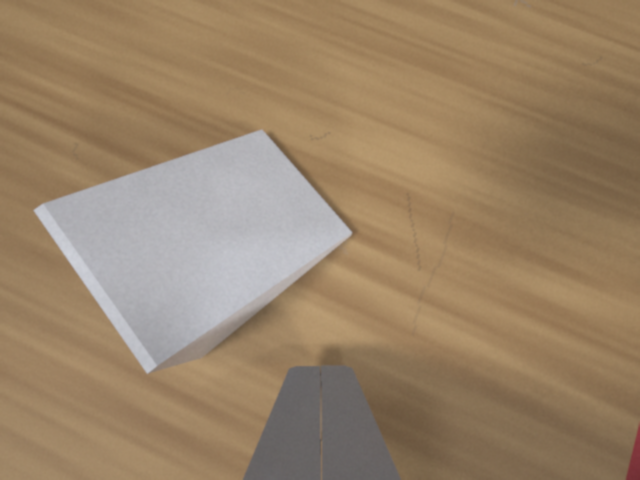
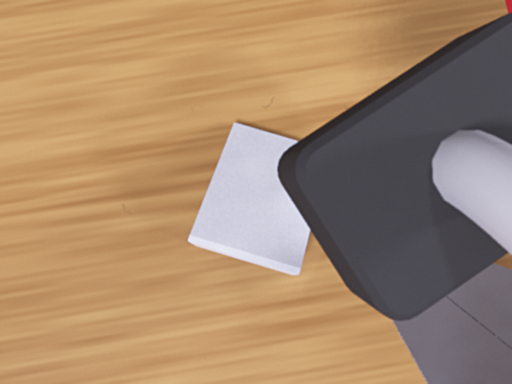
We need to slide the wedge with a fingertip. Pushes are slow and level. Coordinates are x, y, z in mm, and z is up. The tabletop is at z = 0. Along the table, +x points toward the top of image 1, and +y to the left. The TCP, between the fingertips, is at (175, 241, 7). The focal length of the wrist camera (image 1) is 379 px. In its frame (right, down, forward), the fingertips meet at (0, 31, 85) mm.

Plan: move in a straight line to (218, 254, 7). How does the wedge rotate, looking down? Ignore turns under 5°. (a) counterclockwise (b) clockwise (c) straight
a

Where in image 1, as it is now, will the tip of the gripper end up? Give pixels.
(267, 197)

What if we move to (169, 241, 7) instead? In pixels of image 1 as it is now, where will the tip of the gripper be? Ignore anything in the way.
(320, 407)

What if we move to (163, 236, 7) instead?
(342, 436)
